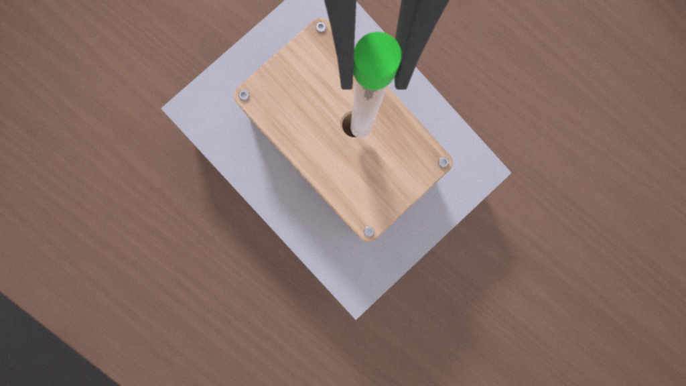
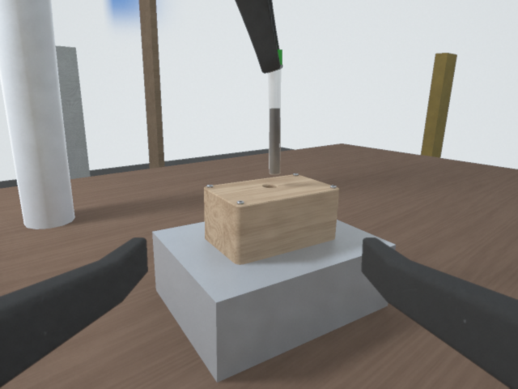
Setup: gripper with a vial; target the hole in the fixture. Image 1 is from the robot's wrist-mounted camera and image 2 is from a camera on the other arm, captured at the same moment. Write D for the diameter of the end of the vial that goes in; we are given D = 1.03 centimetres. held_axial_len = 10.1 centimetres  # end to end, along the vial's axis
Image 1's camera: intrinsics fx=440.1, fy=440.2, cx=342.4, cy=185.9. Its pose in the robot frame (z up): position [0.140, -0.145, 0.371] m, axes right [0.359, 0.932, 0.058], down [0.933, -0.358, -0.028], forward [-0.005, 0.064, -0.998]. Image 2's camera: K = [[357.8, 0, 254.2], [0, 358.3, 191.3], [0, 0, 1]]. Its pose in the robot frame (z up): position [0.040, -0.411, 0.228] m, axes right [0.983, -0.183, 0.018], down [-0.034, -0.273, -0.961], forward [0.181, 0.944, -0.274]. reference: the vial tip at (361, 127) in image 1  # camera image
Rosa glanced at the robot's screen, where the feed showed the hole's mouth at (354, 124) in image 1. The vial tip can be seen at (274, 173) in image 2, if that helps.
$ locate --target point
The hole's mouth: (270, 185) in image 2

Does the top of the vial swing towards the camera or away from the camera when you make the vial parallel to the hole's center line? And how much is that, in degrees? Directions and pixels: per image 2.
3 deg away
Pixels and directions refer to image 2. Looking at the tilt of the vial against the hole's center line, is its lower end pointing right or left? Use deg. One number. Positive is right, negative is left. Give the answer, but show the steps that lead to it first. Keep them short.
Lower end at (274, 173)
50 mm back along its center line: (274, 116)
If it were straight, that would be at (276, 115)
The difference has a component of 2.0 px left
At about 1.19 px/mm, that's 2.0 / 1.19 = 1.7 mm
Its top leans asin(1.7 / 50) = 2° that way, so its lower end points right
Final answer: 2
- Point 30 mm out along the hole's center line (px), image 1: (359, 113)
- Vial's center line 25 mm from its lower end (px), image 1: (363, 117)
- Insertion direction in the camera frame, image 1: [-0.06, 0.03, 1.00]
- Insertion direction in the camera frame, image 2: [-0.02, 0.96, 0.27]
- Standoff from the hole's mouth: 10.8 mm
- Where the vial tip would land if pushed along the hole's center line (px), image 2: (274, 185)
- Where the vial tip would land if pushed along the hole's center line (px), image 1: (359, 131)
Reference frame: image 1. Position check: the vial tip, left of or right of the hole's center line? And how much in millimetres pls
2.5 mm right
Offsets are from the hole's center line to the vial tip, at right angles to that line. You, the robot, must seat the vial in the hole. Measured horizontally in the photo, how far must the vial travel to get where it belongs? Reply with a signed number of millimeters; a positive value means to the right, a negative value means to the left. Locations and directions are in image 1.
-2.5 mm
